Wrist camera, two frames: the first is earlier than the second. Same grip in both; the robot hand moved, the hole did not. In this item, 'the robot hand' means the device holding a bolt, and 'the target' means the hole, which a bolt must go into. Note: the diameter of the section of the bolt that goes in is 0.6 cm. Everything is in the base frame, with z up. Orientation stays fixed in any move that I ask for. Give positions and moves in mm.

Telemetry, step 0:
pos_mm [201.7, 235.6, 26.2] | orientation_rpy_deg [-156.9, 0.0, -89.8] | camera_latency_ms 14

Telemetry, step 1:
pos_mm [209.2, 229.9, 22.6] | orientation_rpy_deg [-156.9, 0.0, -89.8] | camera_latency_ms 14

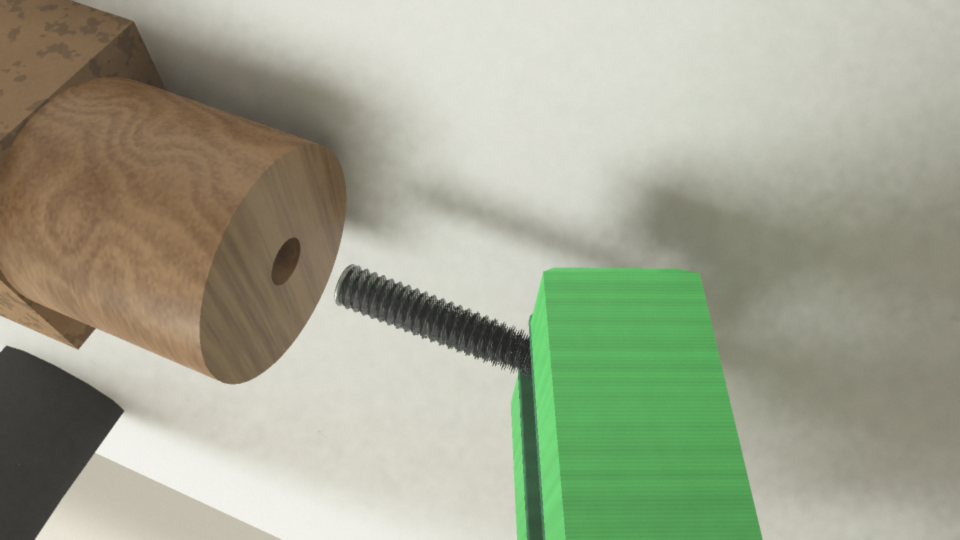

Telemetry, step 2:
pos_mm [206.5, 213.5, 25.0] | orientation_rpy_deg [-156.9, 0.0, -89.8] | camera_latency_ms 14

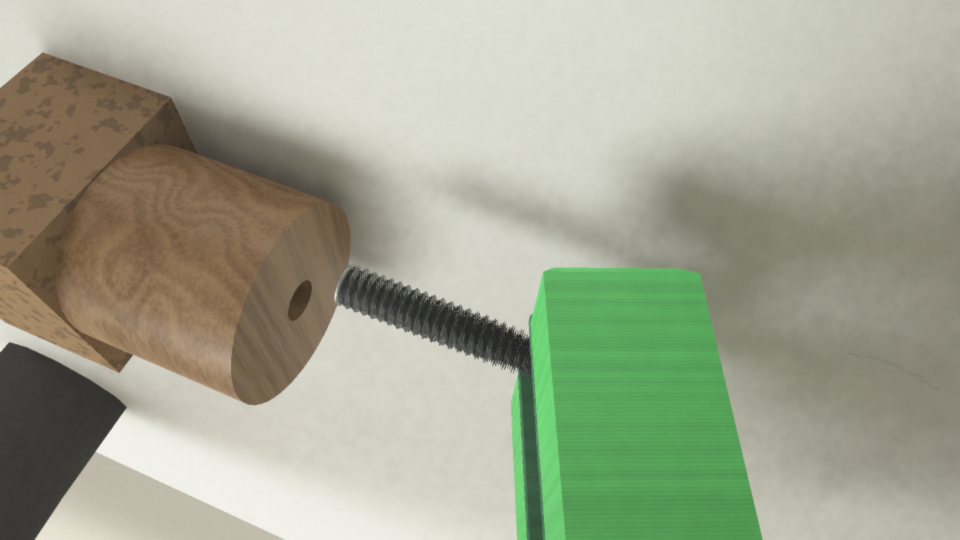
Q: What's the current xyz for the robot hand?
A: [206.5, 213.5, 25.0]

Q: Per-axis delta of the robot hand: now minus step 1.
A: [-2.7, -16.4, 2.4]

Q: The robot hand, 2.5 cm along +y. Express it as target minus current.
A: [0.0, 25.0, 0.0]
